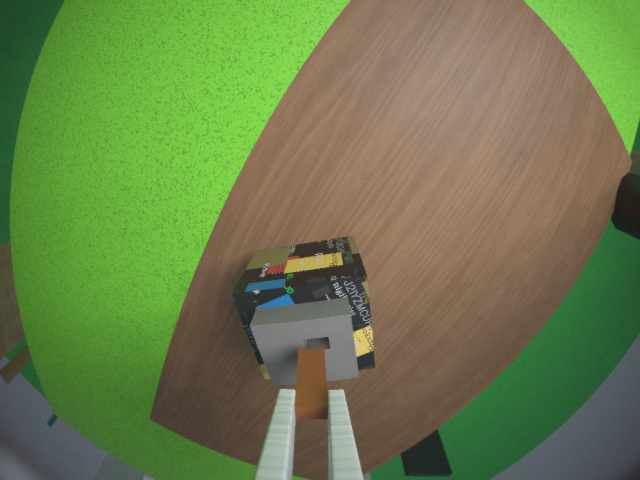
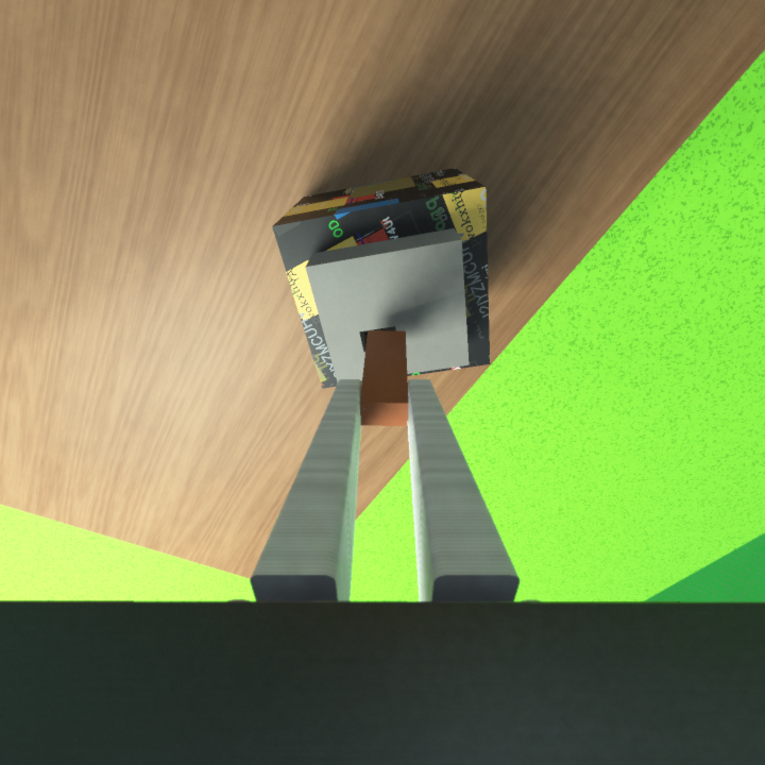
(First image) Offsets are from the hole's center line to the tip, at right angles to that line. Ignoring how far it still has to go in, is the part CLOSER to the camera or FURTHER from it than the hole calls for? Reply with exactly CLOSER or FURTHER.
FURTHER
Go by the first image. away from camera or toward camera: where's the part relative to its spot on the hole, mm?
away from camera, 2 mm
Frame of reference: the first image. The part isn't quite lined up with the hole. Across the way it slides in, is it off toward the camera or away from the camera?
away
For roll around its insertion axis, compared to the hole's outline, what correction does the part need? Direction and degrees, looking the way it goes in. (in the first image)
Counterclockwise 9.5°
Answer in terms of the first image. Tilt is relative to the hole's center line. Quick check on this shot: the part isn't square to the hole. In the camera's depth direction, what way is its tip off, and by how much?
Away from the camera, 3.8°
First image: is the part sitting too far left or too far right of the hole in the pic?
too far left
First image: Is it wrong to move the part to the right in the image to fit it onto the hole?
No
